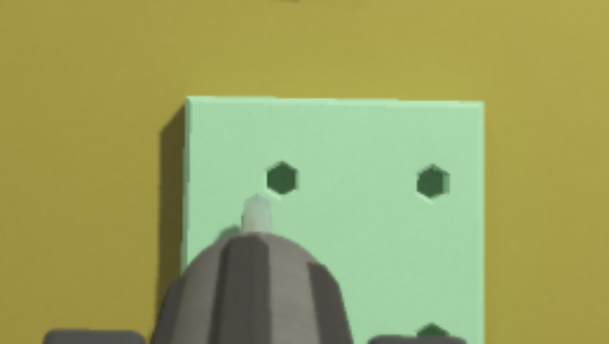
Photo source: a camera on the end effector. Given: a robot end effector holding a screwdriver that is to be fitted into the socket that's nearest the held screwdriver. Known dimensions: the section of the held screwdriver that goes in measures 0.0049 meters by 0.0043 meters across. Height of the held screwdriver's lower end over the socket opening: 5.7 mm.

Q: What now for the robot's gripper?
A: Swing the screwdriver's rear end 6.0 degrees up in the image, pivoting on its tip. Shift the screwdriver 4 mm right and 4 mm up in the image. Then slide it straight in.
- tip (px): (257, 208)
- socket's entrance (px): (280, 180)
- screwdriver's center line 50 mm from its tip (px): (255, 277)
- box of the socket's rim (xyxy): [266, 165, 295, 196]
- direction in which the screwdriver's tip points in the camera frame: [0.01, 0.00, 1.00]
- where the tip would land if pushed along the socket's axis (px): (258, 205)
